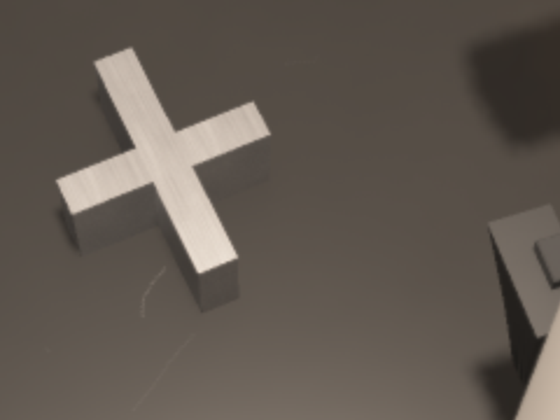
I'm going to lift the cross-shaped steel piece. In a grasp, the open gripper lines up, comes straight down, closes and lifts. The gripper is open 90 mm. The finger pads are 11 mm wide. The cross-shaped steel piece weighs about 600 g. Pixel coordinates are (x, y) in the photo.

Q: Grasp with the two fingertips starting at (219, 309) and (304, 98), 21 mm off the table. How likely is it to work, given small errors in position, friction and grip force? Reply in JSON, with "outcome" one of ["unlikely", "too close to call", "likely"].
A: {"outcome": "unlikely"}
